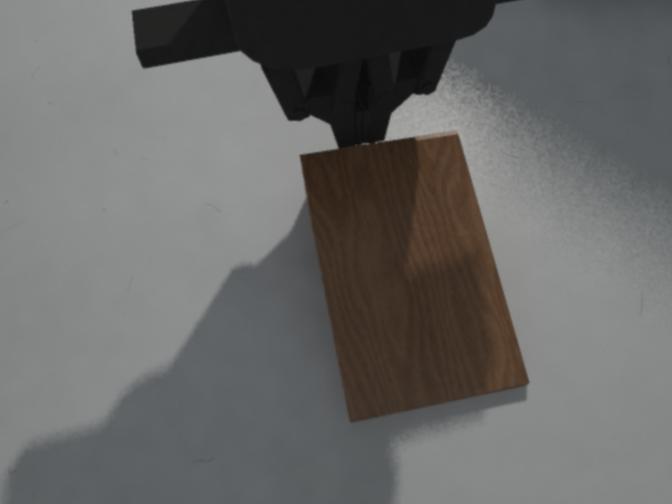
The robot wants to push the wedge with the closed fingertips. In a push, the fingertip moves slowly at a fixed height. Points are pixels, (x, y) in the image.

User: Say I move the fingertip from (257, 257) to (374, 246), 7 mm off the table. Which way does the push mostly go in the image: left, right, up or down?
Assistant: right

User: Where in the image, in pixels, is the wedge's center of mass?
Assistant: (398, 242)

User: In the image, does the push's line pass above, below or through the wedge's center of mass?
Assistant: Through it

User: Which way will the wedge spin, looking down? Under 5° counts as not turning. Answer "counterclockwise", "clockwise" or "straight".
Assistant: straight
